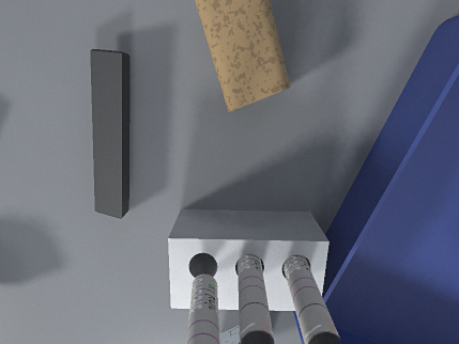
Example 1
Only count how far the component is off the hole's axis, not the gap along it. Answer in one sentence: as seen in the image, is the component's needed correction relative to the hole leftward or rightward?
Its needed correction is leftward.
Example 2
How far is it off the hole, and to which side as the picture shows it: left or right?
1.4 mm to the right
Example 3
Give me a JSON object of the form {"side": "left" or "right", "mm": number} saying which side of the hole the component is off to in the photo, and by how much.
{"side": "right", "mm": 1.4}
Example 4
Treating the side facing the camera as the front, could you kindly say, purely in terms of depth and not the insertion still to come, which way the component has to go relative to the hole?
Toward the front
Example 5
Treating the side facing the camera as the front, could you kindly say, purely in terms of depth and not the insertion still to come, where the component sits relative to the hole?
Behind it
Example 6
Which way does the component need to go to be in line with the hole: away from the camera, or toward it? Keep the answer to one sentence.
It needs to go toward the camera.
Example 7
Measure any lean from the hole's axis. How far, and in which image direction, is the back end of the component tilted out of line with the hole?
2° to the right
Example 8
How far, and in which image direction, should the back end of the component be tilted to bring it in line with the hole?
2° to the left
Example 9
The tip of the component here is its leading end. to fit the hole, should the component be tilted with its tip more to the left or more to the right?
right
